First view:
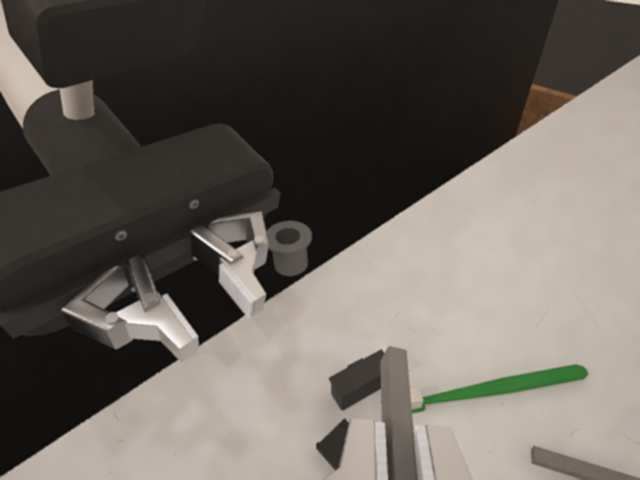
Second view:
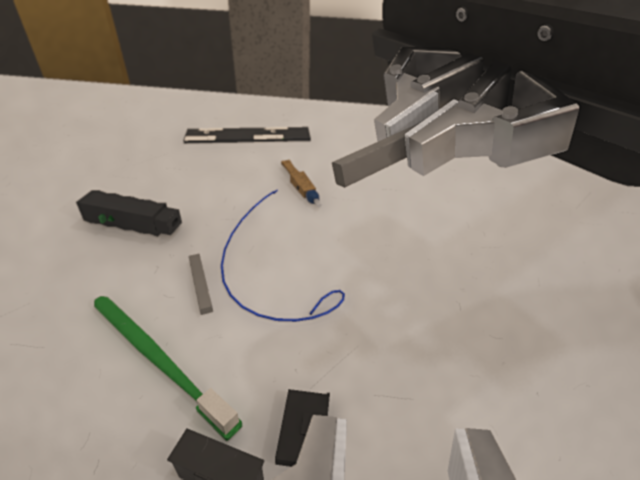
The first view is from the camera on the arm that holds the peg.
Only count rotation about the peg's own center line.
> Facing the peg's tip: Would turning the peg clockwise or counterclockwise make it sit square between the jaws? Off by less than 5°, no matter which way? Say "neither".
Clockwise
